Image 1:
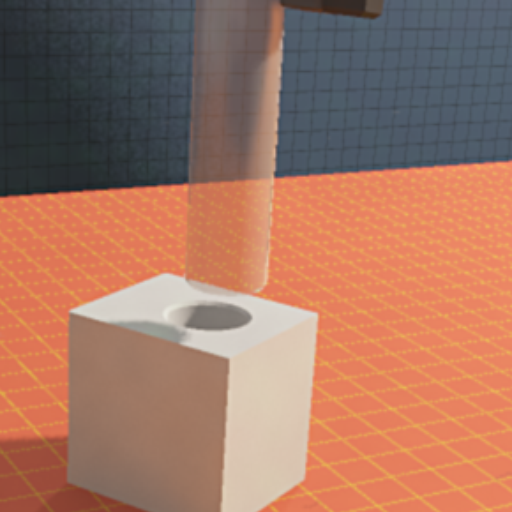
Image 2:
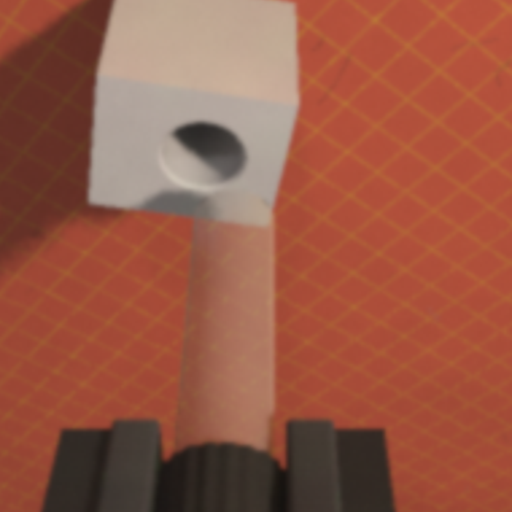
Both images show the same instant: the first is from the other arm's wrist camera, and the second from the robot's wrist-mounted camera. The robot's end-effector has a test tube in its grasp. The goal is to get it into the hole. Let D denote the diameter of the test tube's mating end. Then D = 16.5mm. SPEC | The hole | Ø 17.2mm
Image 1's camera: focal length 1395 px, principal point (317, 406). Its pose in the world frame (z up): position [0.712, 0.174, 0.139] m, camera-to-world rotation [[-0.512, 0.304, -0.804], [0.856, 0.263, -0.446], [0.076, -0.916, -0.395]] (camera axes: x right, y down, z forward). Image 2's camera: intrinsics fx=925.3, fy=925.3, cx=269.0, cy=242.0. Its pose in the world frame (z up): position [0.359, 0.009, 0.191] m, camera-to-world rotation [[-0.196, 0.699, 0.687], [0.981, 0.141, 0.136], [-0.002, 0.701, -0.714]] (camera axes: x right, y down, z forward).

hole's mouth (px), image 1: (207, 315)
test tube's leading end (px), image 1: (225, 284)
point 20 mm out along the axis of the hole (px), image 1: (212, 223)
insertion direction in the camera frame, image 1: [-0.08, 0.92, 0.39]
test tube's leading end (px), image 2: (234, 216)
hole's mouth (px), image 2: (202, 157)
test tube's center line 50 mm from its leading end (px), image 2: (225, 417)
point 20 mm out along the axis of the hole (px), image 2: (197, 222)
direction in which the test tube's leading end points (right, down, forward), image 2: [0.00, -0.70, 0.71]
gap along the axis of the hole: 10.2 mm
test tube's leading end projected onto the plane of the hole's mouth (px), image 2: (235, 184)
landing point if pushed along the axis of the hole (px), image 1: (223, 331)
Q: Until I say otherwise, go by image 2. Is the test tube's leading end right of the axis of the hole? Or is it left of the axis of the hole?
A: right
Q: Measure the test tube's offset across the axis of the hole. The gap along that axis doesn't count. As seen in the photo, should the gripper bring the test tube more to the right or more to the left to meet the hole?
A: It should bring it more to the left.
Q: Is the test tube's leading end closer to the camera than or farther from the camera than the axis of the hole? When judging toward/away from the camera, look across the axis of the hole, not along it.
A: farther
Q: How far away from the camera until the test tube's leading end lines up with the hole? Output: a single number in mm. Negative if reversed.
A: -6.8
